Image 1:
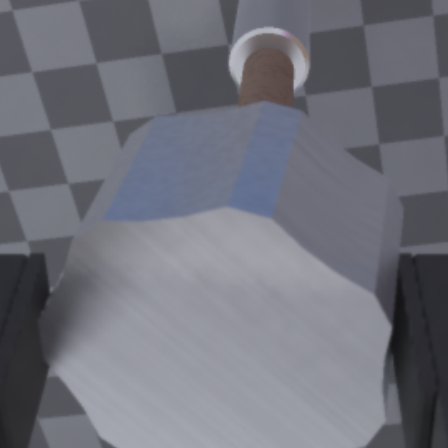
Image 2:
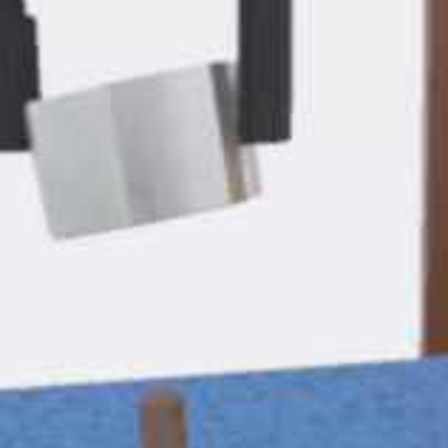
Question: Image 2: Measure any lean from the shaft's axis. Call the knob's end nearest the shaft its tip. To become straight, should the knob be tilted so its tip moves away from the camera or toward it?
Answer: It should be tilted so its tip moves away from the camera.
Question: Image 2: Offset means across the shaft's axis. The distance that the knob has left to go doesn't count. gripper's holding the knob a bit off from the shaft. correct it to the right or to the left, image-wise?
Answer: to the left
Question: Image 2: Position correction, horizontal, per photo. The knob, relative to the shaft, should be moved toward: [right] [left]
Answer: Left
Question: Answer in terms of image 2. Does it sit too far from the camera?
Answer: Yes.
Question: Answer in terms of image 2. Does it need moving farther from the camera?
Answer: No.
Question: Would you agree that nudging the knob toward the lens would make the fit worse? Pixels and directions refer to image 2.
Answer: No
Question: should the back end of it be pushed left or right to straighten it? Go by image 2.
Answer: right
